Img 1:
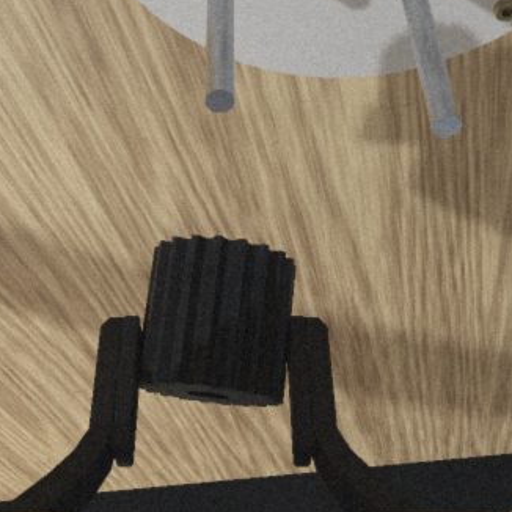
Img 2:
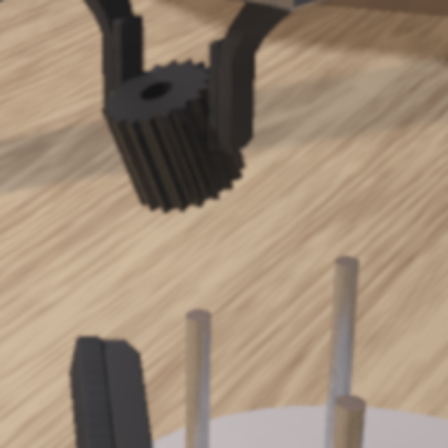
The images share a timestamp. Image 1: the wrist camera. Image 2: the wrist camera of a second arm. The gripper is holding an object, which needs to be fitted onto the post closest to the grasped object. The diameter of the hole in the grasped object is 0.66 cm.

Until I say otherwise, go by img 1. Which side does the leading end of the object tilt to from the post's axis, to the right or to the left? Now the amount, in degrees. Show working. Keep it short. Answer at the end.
Leading end at [225, 258]
20 mm back along its center line: [209, 385]
If it were straight, that would be at [225, 371]
The difference has a component of 15.9 px to the left
At about 6.85 px/mm, that's 15.9 / 6.85 = 2.3 mm
Its rear end leans asin(2.3 / 20) = 7° that way, so its leading end points to the right
Final answer: Right, 7°
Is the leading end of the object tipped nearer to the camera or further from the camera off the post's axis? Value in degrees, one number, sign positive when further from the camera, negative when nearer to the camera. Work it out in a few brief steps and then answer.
If it were straight, the object would be seen about 53° from end-on
It's seen about 73° from end-on
Its rear end leans 73 - 53 = 20° further from the camera, so its leading end points nearer to the camera
Final answer: -20
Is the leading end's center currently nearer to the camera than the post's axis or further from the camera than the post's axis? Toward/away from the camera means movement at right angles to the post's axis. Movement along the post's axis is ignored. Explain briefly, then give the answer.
Img 1: leading end at [225, 258], post at [219, 101]
Img 2: leading end at [190, 180], post at [198, 315]
Let g be the gap along the axis, d the offset away from img 1's camera, and s the offset to the right in img 1
s ≈ 0.9 mm
In img 1 it looks 24.4 mm out along the axis: 0.67 g + 0.74 d = 24.4
In img 2 it looks 27.0 mm out along the axis: 0.88 g - 0.35 d - 0.31 s = 27.0
Solving: g = 32.4 mm, d = 3.6 mm
Final answer: Further
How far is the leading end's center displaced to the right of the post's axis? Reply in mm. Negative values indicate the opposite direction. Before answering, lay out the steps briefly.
Leading end at [225, 258], post at [219, 101]
Gap along the axis ≈ 32.4 mm
Pushed straight on, it lands at [224, 116]
Its miss has a component of 5.1 px to the right
Scale that way ≈ 5.51 px/mm
Offset = 5.1 / 5.51 = 0.9 mm
Final answer: 0.9
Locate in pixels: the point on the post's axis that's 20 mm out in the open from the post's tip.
[219, 184]
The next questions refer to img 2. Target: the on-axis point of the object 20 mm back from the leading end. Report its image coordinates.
[158, 96]
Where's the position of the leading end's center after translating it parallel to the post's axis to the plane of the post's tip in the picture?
[189, 322]
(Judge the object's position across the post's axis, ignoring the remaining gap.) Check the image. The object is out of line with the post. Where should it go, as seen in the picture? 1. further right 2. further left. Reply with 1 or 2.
1
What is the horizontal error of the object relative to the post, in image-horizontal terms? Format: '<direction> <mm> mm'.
left 1.8 mm
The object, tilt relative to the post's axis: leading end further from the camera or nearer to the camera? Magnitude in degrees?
Further, 10°
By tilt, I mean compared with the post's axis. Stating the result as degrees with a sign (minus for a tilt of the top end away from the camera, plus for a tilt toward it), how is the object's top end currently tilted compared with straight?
+10°
